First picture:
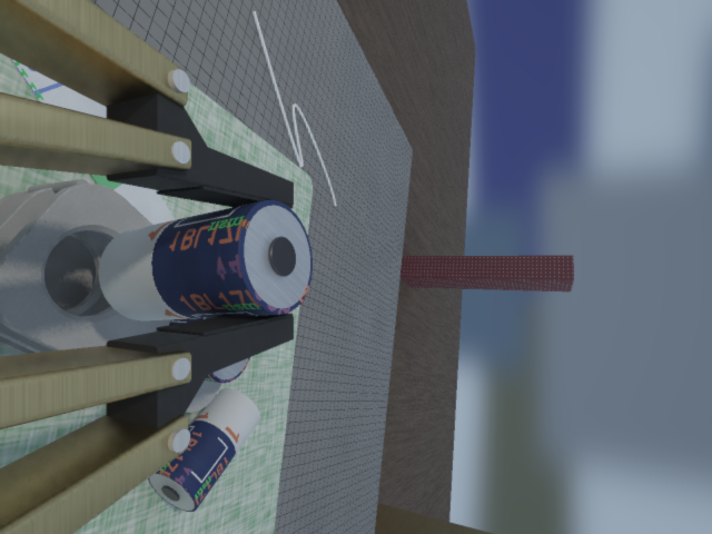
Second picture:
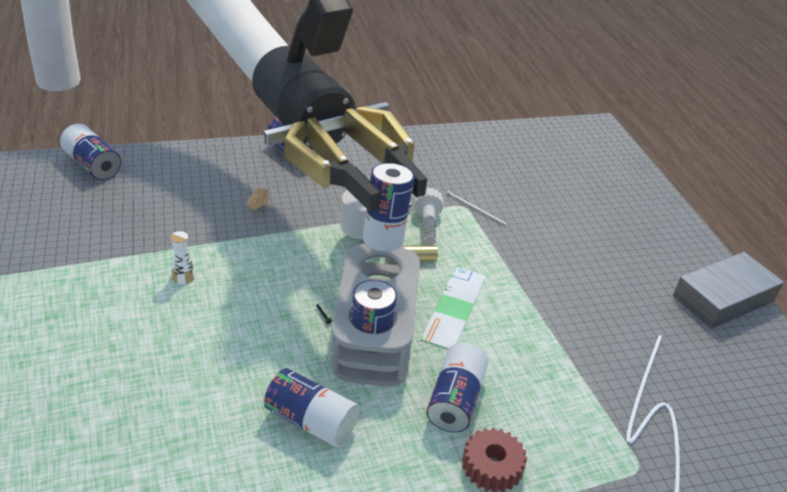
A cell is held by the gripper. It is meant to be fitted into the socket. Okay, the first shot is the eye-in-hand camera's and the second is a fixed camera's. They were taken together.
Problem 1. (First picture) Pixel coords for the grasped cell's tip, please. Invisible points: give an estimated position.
(145, 274)
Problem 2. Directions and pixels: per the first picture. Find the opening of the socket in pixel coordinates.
(95, 273)
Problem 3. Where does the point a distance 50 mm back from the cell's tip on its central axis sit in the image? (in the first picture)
(251, 260)
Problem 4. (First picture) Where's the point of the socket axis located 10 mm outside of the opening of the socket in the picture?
(113, 273)
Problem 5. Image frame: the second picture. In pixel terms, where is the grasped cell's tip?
(383, 240)
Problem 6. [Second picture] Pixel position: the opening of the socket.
(380, 265)
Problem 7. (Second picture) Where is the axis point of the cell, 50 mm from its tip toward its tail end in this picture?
(391, 185)
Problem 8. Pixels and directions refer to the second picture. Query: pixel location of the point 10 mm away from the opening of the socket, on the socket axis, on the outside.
(381, 256)
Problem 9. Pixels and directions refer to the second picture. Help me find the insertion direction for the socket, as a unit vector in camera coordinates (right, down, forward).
[-0.08, 0.77, 0.64]
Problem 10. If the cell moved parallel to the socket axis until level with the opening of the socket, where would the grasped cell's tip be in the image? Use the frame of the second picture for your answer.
(380, 265)
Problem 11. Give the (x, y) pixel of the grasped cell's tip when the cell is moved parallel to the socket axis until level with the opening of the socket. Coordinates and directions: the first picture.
(96, 273)
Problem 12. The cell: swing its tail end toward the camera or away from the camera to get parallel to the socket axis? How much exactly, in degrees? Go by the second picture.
Toward, 6°
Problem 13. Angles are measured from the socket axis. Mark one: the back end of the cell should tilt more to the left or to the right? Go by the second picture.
left
